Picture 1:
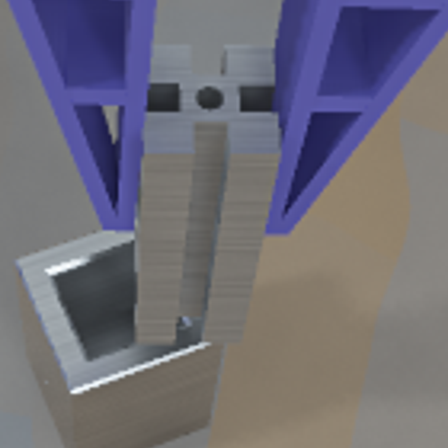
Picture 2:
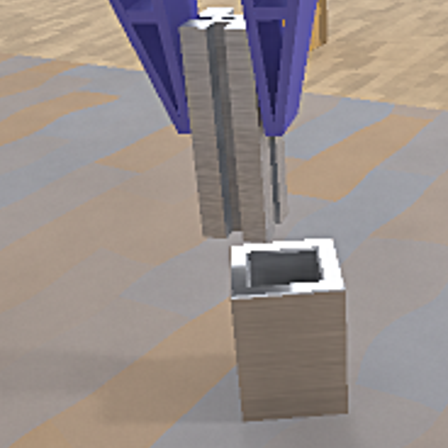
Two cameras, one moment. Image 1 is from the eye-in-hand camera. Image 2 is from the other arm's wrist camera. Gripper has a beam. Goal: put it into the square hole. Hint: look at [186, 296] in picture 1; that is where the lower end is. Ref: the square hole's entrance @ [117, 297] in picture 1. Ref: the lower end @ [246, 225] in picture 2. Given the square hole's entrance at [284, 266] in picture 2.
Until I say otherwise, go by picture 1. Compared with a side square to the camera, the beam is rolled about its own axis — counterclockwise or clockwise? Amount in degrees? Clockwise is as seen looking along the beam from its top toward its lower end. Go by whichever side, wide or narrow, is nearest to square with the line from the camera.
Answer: Counterclockwise, 7°

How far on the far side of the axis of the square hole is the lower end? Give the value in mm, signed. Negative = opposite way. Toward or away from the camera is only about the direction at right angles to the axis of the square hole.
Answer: -3.2

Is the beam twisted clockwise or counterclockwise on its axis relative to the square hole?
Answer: Clockwise
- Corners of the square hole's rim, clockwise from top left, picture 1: [50, 272], [145, 239], [186, 323], [88, 357]
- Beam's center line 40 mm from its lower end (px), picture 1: [206, 126]
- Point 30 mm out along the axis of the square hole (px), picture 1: [119, 183]
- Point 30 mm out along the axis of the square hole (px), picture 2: [276, 136]
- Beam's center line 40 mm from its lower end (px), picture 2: [231, 44]
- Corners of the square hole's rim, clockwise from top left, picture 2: [248, 252], [315, 247], [322, 280], [250, 285]
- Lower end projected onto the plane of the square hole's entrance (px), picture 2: [248, 253]
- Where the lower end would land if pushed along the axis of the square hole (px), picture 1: [184, 320]

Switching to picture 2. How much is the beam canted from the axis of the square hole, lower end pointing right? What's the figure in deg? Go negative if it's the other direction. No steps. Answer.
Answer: 0

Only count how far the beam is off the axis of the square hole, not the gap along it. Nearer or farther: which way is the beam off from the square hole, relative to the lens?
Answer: Farther

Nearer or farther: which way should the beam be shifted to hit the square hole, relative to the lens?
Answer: Nearer
